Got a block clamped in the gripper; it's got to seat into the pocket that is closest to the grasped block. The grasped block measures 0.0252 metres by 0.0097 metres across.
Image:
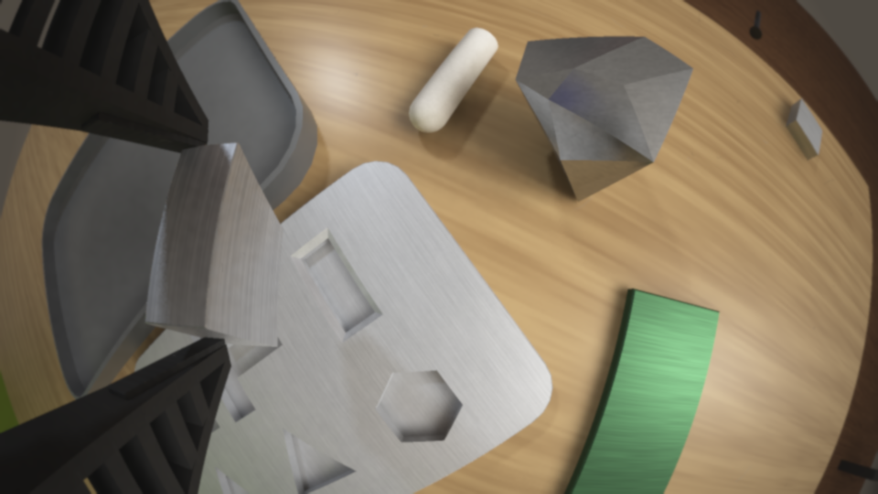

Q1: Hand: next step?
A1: Swing the block's back end 12.2 degrees down in the image and 14.5 degrees farther from the camera, pivoting on its leading end. Roll it 31.5 degrees counterclockwise, as seen from its back end. Shift the block 3 mm up in the image and 6 mm closer to the camera. Then guide it straight in.
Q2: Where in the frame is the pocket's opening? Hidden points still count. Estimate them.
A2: (333, 284)
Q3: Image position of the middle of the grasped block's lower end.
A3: (258, 285)
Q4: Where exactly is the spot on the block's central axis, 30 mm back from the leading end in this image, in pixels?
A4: (190, 228)
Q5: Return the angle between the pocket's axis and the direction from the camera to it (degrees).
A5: 22.2 degrees
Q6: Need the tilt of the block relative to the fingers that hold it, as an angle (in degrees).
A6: 28.6 degrees
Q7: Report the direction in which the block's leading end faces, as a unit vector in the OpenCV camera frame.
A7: [-0.22, 0.36, 0.91]
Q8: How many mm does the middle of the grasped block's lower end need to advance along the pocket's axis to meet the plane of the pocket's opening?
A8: 29 mm
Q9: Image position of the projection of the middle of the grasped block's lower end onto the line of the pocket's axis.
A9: (282, 275)
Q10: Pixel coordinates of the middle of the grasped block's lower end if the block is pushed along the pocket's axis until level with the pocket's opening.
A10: (313, 291)
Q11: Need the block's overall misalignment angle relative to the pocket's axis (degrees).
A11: 18.8 degrees
